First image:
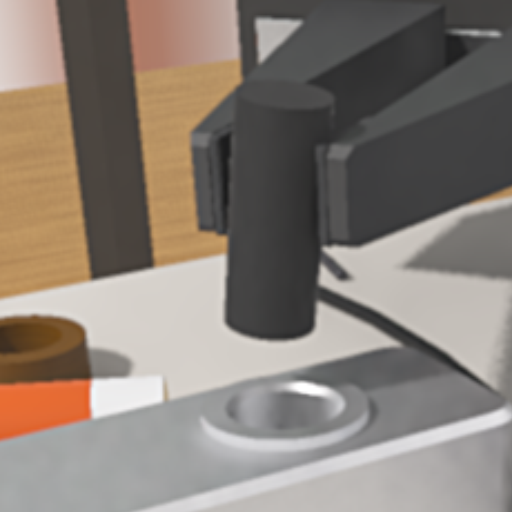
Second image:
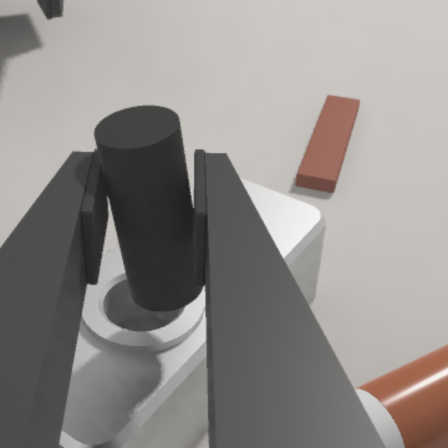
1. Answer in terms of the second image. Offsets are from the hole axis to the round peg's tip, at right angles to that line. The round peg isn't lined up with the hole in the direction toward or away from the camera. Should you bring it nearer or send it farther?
Farther
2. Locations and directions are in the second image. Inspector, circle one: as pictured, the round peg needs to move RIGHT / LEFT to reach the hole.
Left
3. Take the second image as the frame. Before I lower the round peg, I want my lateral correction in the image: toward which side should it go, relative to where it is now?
The left.
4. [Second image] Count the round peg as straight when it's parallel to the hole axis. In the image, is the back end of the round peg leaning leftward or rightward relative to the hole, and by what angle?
Leftward, 8°
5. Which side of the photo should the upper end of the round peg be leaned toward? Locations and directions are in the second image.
The right.
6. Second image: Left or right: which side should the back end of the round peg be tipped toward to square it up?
Right
